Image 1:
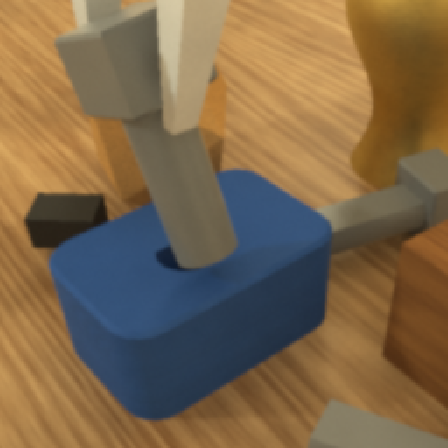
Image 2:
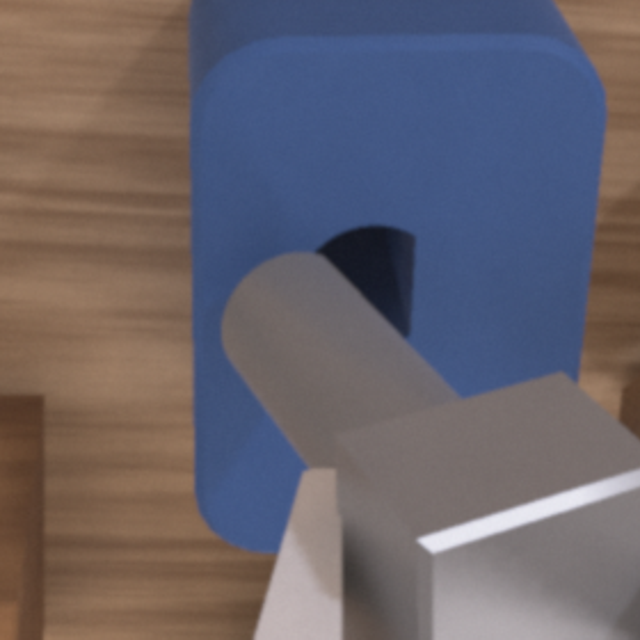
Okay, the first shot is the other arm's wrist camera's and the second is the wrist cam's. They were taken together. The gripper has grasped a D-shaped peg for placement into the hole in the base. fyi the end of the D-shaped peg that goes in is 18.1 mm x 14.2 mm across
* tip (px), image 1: (207, 251)
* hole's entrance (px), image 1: (186, 251)
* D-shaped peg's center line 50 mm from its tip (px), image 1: (140, 70)
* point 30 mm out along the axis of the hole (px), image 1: (176, 160)
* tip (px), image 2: (288, 318)
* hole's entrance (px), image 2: (371, 288)
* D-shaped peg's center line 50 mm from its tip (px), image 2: (481, 545)
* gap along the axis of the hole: 6.4 mm
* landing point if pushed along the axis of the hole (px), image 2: (285, 290)
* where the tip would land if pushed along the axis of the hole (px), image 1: (209, 269)
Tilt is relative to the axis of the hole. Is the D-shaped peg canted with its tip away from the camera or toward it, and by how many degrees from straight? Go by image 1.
Tip toward the camera, 13°
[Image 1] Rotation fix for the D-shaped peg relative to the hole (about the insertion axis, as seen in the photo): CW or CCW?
CW
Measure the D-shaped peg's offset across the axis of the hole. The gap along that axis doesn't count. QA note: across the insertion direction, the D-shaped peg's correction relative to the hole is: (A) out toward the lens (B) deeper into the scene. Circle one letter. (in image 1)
B
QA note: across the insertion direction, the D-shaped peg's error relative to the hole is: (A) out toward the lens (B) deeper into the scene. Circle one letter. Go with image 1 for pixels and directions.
A
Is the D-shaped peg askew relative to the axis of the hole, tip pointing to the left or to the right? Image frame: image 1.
right
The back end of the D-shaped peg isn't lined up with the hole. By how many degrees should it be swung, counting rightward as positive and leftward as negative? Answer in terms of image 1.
+14°
